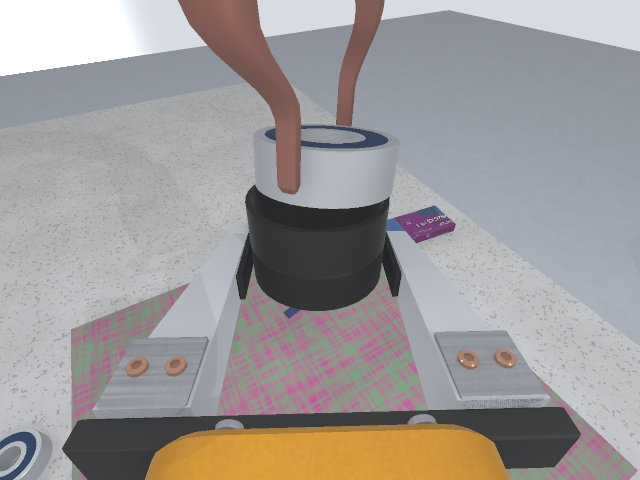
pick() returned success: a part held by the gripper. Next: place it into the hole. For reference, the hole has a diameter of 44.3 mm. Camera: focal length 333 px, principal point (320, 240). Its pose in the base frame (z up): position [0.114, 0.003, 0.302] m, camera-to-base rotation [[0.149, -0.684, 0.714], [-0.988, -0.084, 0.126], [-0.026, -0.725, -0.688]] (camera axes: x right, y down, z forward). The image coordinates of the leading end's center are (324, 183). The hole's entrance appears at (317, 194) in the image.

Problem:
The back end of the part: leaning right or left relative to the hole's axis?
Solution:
Right
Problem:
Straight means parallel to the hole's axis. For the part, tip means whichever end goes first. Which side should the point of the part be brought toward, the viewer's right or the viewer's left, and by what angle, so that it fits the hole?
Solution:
The viewer's right, 2.6°
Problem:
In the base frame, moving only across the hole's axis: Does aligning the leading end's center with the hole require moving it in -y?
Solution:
No
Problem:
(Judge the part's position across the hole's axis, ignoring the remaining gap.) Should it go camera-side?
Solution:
No.
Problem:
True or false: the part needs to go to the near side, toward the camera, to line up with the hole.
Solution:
False
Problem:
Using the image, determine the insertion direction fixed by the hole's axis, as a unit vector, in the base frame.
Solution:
[-0.17, 0.00, -0.98]
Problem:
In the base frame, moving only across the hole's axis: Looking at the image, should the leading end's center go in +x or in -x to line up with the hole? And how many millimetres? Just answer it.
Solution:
2.3 mm +x
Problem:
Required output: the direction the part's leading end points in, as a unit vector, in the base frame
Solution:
[-0.28, 0.03, -0.96]
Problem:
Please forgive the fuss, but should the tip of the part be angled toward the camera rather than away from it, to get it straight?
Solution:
No
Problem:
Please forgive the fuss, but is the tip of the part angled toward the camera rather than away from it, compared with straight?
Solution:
Yes
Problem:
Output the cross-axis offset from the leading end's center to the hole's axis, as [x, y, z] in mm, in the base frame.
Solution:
[2.3, 2.5, -0.4]
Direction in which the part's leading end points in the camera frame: [-0.05, 0.89, 0.46]
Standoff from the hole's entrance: 5.3 mm
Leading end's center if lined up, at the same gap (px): (317, 179)
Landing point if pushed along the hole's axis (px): (324, 198)
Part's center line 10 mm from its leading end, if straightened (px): (324, 152)
